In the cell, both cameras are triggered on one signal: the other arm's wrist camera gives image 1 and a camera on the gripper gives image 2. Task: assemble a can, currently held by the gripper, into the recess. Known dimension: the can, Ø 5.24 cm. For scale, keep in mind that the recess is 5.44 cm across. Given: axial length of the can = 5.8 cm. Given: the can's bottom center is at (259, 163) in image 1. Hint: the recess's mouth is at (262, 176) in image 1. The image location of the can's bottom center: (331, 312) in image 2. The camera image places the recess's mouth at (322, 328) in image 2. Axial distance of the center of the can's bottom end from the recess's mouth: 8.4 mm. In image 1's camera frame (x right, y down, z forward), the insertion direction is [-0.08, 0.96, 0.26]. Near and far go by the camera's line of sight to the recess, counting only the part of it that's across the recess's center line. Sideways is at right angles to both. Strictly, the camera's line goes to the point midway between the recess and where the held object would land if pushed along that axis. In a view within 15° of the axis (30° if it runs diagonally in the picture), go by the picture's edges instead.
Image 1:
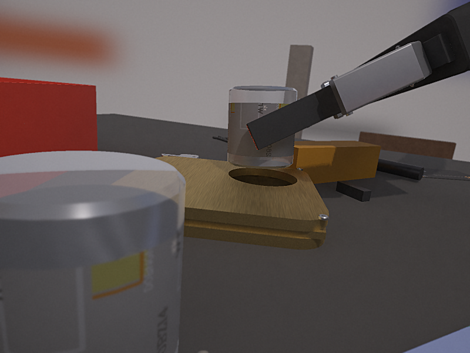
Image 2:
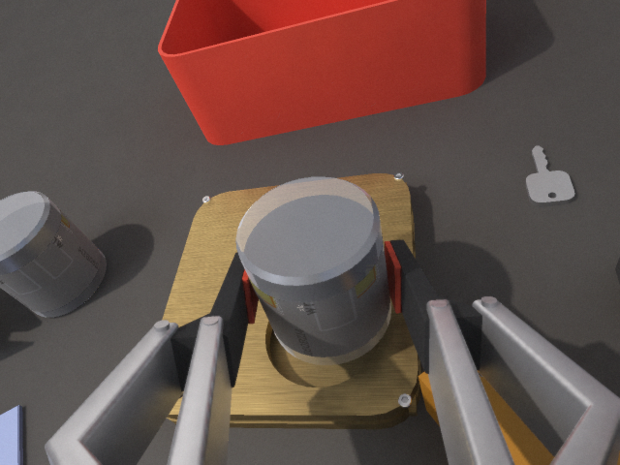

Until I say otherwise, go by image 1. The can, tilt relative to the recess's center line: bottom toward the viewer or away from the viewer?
toward
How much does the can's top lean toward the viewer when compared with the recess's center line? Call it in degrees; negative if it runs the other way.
-4
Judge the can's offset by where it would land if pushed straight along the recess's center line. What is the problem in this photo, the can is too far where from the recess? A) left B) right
A
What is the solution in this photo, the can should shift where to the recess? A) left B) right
B
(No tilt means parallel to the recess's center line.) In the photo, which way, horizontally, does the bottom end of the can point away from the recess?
Right
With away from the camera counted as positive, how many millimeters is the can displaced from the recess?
6.0 mm
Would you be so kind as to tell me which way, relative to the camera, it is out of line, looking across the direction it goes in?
Away from the camera
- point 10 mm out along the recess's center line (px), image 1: (264, 163)
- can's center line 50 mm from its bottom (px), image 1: (262, 99)
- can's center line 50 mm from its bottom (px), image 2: (309, 237)
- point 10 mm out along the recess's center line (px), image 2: (316, 318)
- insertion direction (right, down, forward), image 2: [0.26, 0.62, 0.74]
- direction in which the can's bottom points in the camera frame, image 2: [0.19, 0.67, 0.72]
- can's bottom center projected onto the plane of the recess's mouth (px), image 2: (335, 321)
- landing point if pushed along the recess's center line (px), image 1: (258, 173)
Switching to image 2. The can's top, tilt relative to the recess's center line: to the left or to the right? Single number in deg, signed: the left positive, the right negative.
-5
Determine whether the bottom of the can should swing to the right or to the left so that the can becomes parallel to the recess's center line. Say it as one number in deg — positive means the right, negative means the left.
5
